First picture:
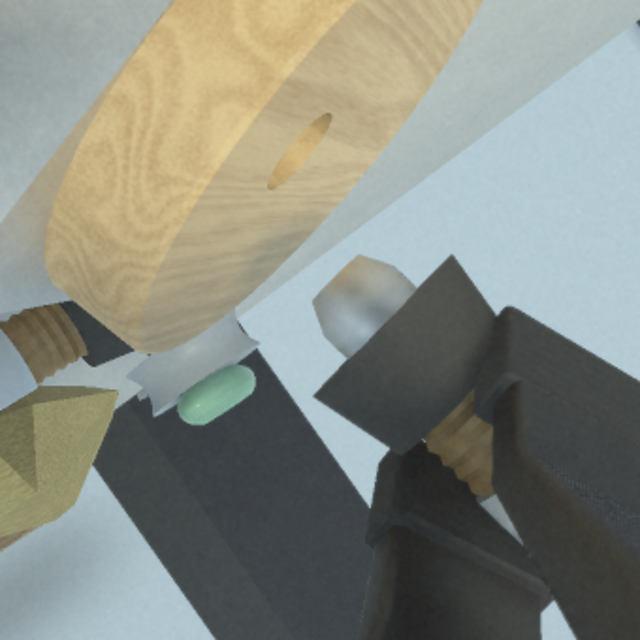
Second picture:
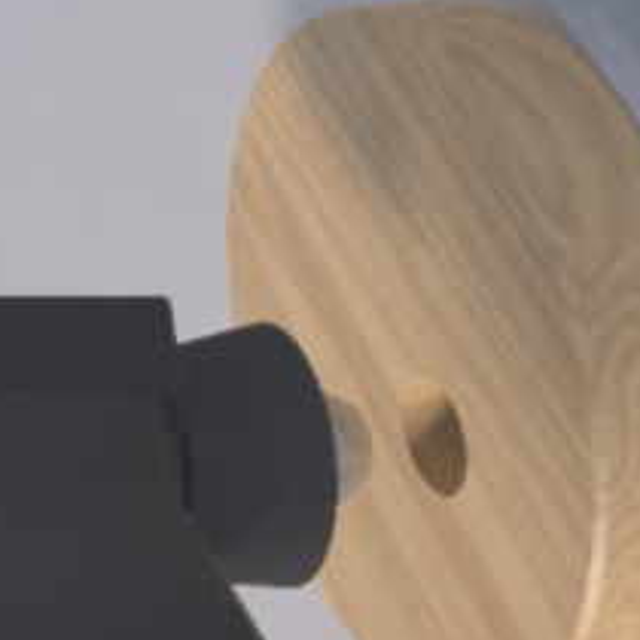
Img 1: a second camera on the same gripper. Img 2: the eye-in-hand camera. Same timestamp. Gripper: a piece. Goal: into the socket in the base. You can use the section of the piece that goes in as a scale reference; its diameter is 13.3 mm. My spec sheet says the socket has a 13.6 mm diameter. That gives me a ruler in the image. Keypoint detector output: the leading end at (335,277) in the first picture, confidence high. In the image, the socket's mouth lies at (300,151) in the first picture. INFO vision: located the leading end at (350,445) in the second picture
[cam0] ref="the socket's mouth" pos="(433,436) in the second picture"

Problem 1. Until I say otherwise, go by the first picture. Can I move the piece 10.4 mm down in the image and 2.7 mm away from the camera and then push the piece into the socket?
Not yet. That move goes the wrong way. Swing the piece's rear end 6° up in the image and 4° toward the camera, pivoting on its leading end. Move the piece 10.4 mm up in the image and 2.7 mm away from the camera. Then slide it straight in.
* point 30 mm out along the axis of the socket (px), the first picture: (469,286)
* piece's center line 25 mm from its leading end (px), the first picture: (468,406)
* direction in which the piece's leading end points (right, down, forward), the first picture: [-0.71, -0.70, -0.04]
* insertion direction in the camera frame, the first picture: [-0.78, -0.62, 0.02]
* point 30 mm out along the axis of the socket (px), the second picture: (187,489)
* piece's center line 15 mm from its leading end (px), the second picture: (218,458)
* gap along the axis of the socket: 15.2 mm
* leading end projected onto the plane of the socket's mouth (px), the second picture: (478,418)
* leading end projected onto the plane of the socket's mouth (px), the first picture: (247,207)
